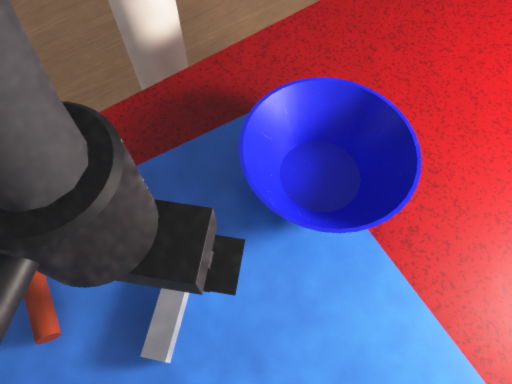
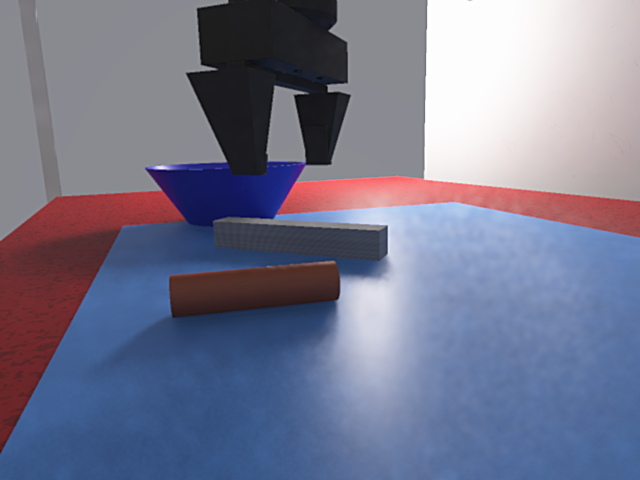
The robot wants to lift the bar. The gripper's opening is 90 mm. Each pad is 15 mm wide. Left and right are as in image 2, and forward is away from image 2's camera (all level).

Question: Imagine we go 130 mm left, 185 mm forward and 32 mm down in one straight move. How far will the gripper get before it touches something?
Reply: About 63 mm
